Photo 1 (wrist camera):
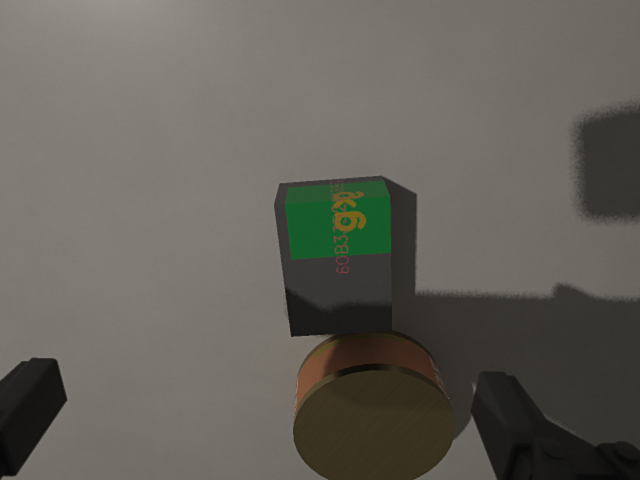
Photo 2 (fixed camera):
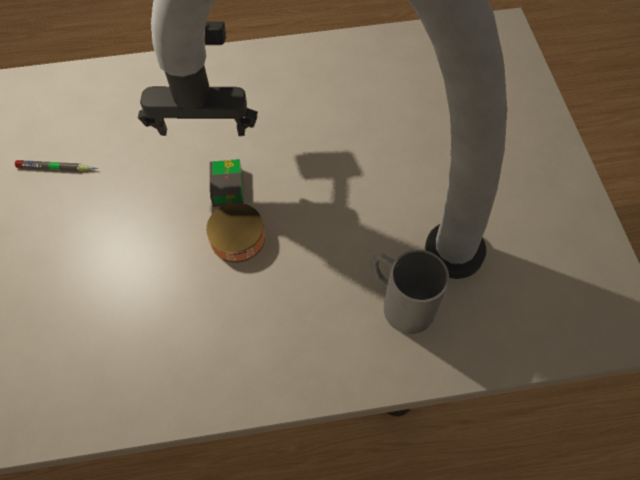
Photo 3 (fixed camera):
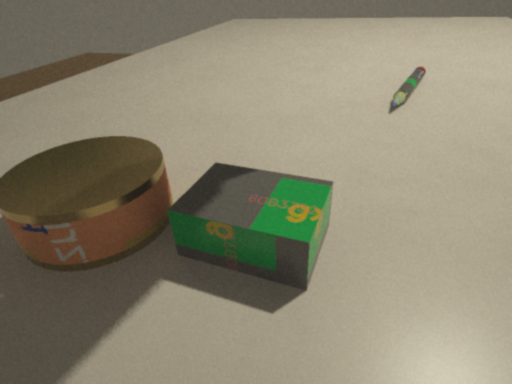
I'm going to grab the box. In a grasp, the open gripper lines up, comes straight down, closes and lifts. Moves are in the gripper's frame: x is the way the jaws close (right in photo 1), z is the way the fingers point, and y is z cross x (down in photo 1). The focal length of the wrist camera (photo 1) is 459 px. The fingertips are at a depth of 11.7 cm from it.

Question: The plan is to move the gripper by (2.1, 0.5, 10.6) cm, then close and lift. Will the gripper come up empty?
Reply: No

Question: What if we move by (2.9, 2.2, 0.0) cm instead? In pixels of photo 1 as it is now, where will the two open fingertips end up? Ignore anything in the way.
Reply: (184, 444) and (562, 454)

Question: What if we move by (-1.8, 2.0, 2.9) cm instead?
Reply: (66, 364) and (384, 374)

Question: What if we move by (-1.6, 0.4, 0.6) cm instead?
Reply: (17, 372) and (406, 384)

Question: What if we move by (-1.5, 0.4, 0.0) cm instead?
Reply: (7, 389) and (413, 400)

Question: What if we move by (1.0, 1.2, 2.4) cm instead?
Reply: (142, 355) and (474, 365)
